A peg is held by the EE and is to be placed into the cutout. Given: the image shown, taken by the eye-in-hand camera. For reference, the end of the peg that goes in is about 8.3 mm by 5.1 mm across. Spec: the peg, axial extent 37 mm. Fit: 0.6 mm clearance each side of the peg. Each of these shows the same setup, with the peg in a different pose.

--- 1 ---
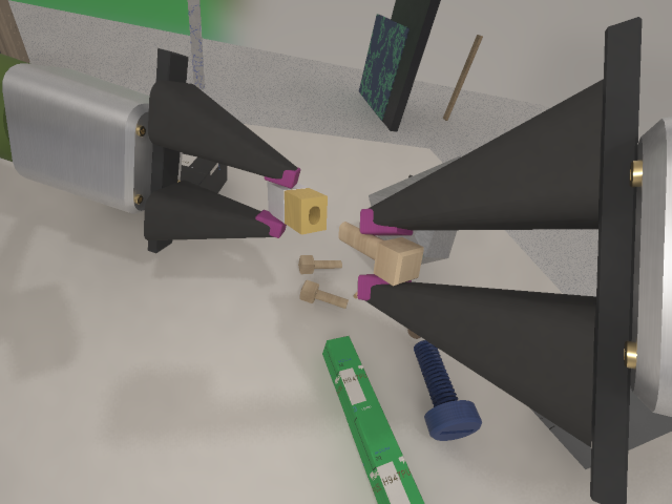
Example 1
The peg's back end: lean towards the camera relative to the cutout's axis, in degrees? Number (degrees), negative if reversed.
0
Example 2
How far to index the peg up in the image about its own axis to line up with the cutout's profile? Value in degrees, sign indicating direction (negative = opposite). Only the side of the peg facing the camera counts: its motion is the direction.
-2
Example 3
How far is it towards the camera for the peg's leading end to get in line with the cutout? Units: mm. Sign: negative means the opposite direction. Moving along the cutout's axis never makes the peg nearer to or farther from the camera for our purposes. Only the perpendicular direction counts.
-4.3
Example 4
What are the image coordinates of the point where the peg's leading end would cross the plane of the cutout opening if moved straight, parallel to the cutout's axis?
[308, 211]
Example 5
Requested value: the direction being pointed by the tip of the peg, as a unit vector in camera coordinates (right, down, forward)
[-0.57, -0.37, 0.74]

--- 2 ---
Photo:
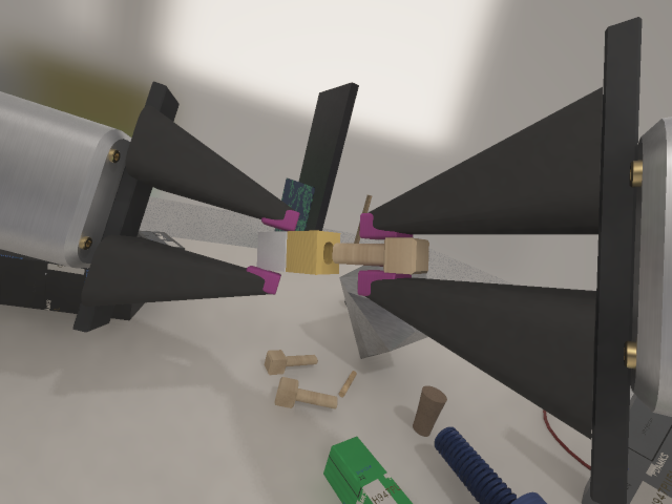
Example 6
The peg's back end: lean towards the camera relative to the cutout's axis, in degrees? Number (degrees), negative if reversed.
0
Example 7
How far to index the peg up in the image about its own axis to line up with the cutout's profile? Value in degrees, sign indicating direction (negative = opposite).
0
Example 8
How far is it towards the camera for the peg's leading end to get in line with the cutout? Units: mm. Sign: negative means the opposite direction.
0.0
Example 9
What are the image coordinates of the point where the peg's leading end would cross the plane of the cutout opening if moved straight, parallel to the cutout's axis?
[328, 253]
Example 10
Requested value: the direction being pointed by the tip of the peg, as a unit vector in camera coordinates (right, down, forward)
[-0.77, -0.02, 0.64]
